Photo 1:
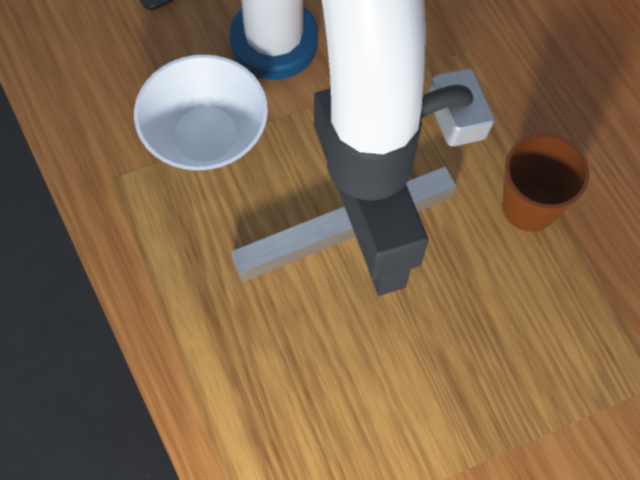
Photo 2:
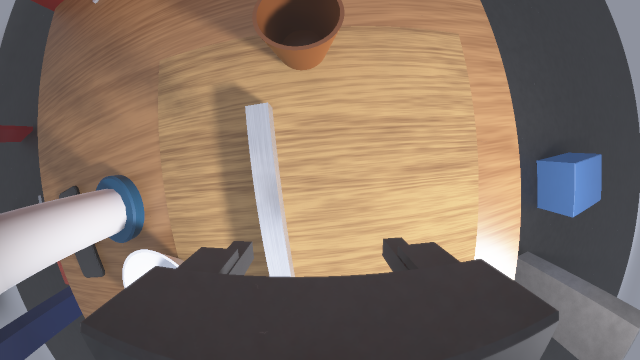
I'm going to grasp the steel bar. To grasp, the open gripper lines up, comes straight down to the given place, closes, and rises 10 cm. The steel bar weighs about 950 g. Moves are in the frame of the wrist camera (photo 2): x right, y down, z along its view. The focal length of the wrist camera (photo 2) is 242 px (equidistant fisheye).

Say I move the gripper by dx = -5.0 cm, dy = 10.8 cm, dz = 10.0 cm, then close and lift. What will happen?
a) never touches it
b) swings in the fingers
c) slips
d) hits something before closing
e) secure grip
a
